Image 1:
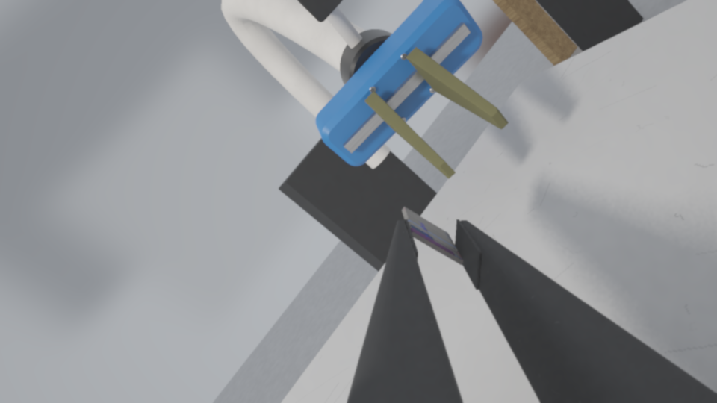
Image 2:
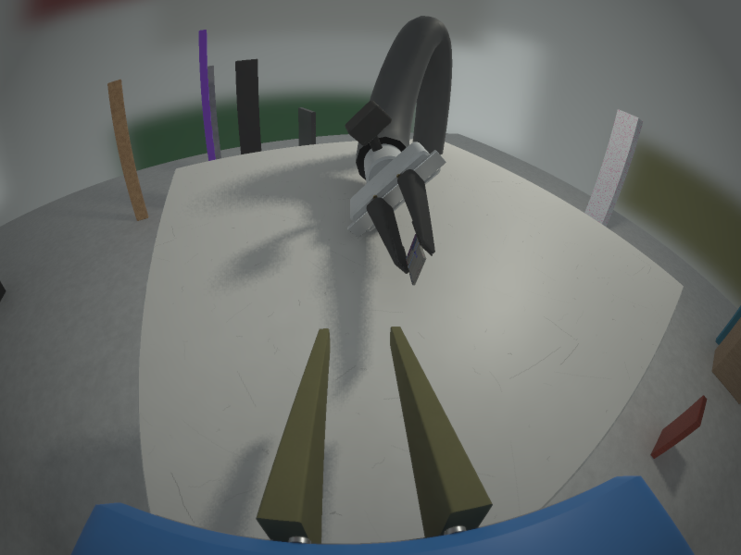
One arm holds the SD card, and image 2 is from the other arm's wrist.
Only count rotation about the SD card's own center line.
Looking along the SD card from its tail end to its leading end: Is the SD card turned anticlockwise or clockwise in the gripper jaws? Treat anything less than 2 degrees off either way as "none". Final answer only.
Clockwise
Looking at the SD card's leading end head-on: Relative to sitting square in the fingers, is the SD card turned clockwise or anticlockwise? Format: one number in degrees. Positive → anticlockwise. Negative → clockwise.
32
